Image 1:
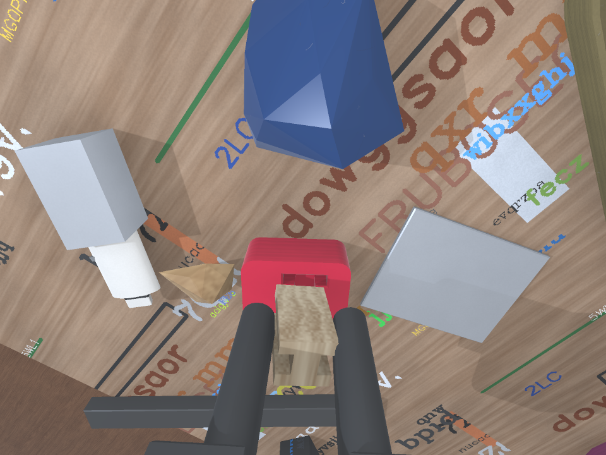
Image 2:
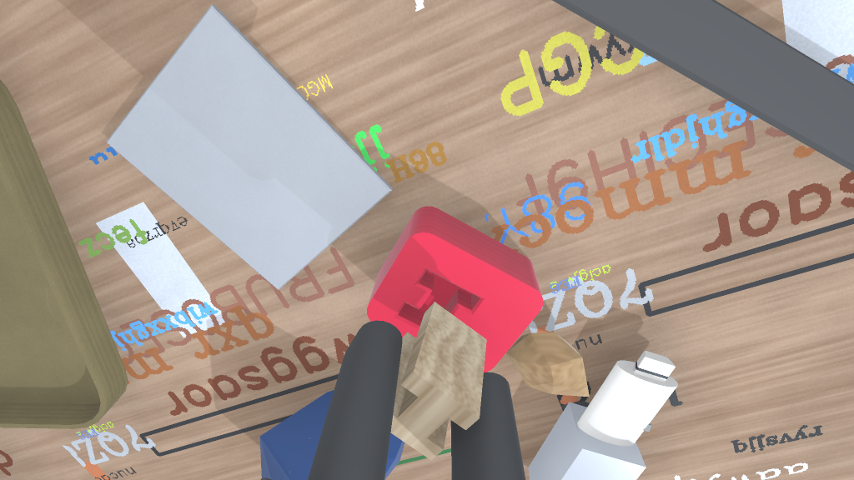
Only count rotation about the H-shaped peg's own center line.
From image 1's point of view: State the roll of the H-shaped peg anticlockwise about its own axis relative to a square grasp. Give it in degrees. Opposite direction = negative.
-7
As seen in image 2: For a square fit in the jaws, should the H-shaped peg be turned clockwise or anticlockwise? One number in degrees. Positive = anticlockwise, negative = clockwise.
7
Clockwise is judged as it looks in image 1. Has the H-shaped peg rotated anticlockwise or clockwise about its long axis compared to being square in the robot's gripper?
clockwise
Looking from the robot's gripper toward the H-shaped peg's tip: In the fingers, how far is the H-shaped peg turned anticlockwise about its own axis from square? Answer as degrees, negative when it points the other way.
-7
